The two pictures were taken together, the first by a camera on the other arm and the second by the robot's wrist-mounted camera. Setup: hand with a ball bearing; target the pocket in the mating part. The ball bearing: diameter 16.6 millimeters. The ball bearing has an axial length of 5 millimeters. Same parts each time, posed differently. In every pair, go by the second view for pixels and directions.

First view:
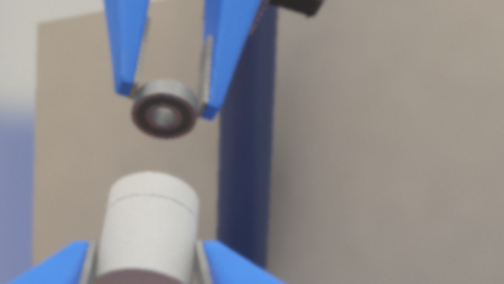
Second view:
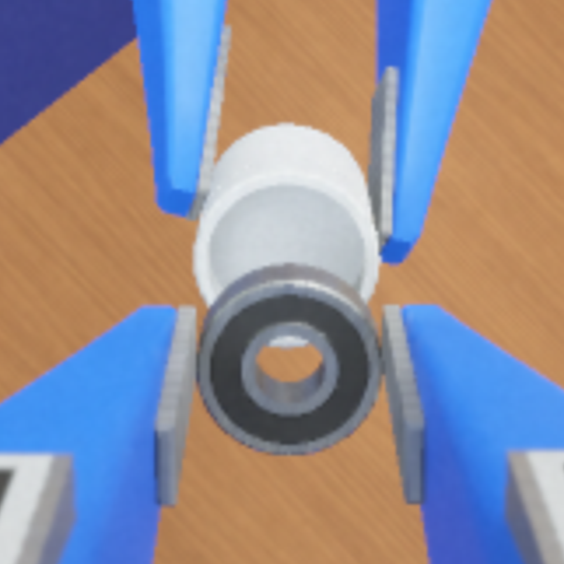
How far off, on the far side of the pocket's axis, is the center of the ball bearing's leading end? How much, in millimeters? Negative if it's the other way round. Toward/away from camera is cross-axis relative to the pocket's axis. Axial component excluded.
0.2
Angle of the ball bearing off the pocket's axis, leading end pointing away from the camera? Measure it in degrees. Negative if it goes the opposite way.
0.0
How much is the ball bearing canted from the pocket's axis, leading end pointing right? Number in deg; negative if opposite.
0.0
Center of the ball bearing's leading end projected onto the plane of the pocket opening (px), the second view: [288, 263]

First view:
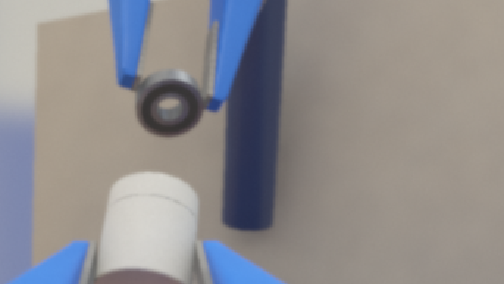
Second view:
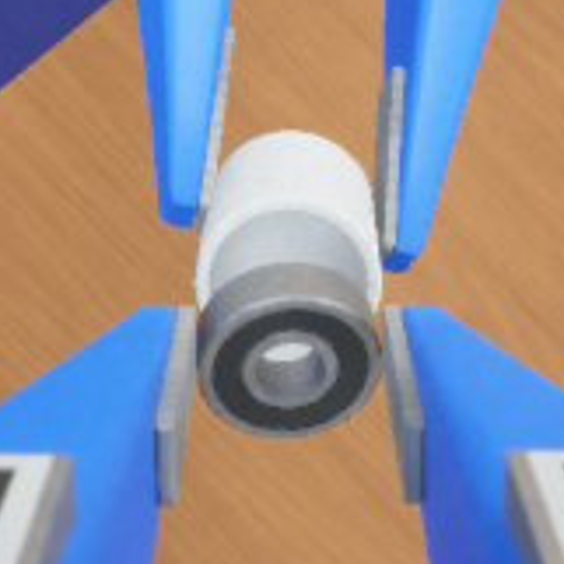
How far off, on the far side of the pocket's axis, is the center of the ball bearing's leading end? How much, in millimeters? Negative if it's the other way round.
-5.1
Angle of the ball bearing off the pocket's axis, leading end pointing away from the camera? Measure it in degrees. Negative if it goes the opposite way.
-14.4
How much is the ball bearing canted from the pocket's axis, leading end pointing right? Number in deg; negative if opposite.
-6.5
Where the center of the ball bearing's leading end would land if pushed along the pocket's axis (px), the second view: [288, 240]
